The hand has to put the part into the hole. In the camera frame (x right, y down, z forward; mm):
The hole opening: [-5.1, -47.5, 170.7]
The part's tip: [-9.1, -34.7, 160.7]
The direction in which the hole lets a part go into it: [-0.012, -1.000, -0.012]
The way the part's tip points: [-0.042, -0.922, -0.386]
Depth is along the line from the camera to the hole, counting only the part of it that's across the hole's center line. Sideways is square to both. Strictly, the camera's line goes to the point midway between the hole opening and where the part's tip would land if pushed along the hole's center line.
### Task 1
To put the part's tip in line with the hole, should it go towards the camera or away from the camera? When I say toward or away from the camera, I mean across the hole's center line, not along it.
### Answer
Away

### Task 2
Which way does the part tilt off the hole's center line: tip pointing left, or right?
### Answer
Left

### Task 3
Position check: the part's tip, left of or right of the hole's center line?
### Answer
Left

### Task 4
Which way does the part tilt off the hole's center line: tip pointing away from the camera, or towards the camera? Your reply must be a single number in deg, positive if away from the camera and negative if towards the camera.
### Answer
-22
